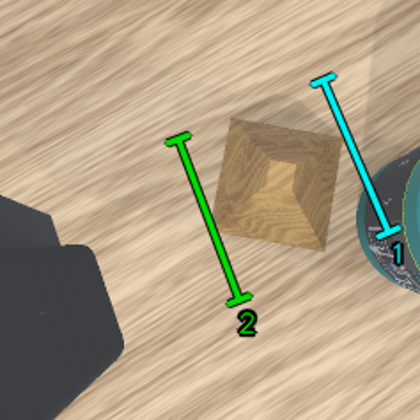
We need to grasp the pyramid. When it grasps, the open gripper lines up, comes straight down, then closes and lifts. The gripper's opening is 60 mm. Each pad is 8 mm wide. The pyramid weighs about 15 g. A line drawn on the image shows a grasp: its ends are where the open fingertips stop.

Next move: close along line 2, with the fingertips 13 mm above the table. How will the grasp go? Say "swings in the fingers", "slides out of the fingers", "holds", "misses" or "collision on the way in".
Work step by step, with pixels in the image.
Open fingertips: [178, 139] and [239, 299]
Way in: clear.
Between the pads: nothing. They close 4 mm to the side of it.
Answer: misses
